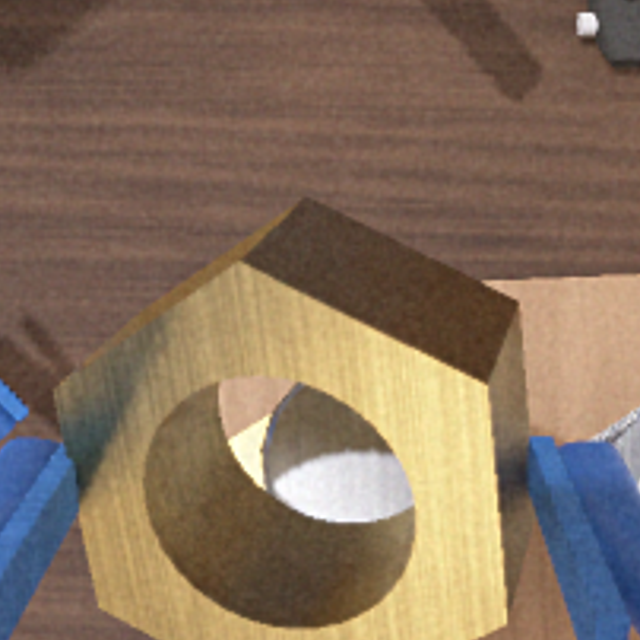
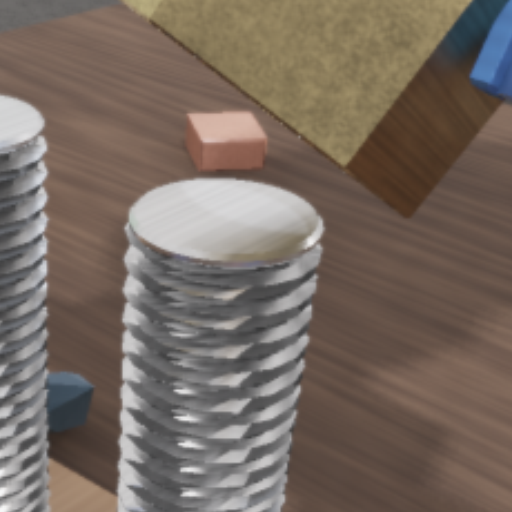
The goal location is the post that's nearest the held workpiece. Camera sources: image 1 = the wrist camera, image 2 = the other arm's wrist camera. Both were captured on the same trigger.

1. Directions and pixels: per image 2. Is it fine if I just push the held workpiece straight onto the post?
Not yet. Swing the held workpiece's top 32° left and 18° closer to the camera, pivoting on its leading end. Move the held workpiece 0.9 mm left and 4.7 mm farther from the camera. Then push it straight on.
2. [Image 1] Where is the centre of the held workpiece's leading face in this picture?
x=335, y=412
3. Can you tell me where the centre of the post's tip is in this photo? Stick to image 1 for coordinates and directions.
x=367, y=461
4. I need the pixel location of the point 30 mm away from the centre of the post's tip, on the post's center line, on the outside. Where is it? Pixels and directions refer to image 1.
x=378, y=423
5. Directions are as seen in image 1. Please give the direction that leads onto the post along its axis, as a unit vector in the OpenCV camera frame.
[-0.03, 0.28, 0.96]
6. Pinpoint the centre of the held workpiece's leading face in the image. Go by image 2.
x=245, y=96
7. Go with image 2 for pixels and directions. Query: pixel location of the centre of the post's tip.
x=226, y=213
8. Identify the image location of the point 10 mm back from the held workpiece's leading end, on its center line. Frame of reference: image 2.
x=304, y=12
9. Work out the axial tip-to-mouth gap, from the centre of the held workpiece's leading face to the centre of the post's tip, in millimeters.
15.3 mm
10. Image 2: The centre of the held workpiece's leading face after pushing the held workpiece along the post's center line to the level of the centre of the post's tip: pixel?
x=232, y=230
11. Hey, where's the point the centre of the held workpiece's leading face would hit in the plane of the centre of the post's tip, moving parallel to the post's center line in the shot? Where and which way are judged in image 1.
x=334, y=433
